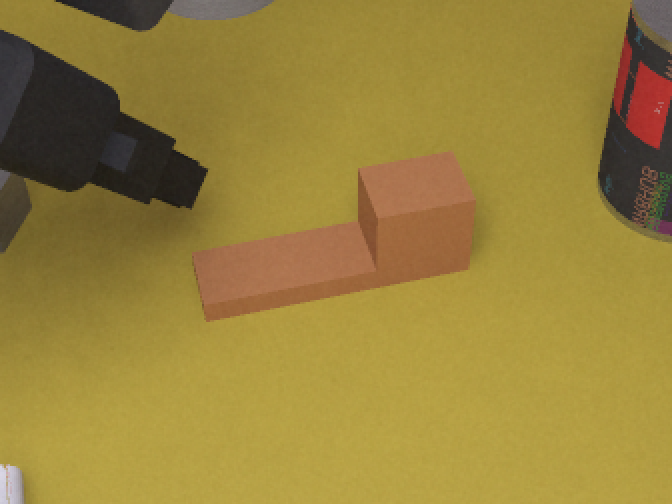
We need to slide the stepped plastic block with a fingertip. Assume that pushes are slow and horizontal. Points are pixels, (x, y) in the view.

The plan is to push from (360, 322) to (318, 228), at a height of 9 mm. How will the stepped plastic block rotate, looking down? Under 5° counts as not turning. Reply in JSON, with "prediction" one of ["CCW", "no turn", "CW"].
{"prediction": "CW"}
